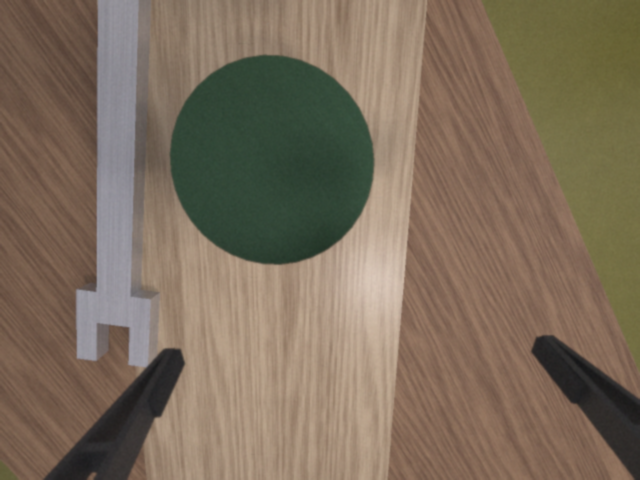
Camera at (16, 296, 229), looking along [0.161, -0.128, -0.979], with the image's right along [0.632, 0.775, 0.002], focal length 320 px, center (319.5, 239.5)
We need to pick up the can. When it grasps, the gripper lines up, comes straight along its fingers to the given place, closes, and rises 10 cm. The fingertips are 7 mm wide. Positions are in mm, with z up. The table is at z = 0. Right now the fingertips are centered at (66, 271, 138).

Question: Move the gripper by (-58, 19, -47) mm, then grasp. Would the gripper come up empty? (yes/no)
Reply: no

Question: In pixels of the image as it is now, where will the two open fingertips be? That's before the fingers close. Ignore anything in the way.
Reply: (166, 170) and (426, 160)

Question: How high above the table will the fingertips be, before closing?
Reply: 91 mm

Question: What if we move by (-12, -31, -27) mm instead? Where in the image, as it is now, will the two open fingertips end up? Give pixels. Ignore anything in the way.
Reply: (136, 340) and (406, 330)

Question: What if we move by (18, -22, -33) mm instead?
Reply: (207, 369) and (460, 361)

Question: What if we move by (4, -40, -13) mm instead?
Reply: (128, 405) and (422, 396)

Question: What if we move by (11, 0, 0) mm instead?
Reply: (208, 379) and (550, 368)
